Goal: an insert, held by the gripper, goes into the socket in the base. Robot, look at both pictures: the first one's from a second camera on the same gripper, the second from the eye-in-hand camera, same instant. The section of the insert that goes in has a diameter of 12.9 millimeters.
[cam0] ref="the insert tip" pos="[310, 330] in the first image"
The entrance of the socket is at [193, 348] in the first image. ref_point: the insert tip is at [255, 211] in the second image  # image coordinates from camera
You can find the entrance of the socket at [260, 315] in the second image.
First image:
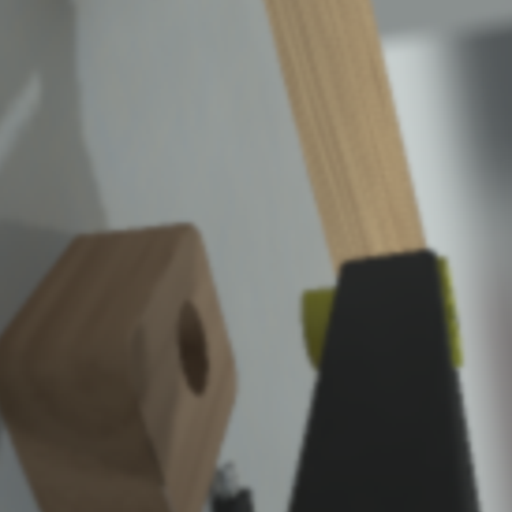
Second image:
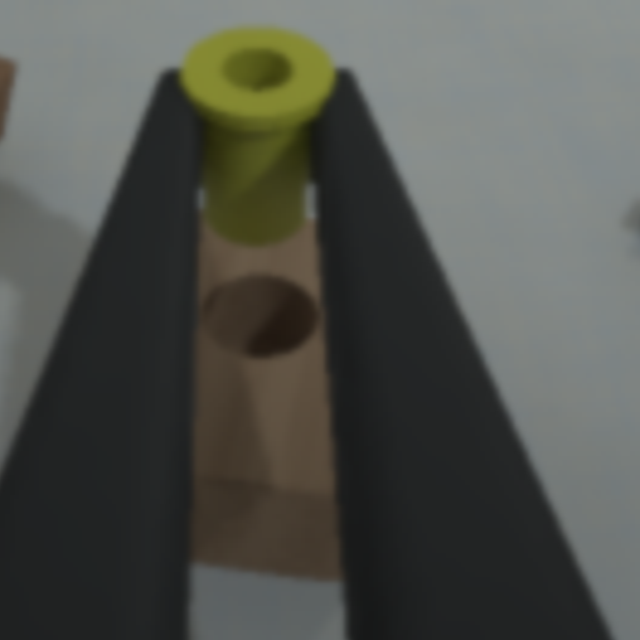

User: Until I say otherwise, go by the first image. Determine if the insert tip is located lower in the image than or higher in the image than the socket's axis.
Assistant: higher
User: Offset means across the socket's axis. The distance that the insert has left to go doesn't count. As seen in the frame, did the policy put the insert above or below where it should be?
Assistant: Above
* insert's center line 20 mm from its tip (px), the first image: [439, 313]
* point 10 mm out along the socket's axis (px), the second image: [261, 263]
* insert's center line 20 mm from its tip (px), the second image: [257, 84]
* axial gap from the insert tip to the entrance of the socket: 19 mm
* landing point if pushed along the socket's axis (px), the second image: [253, 312]
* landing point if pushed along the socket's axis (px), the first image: [192, 343]
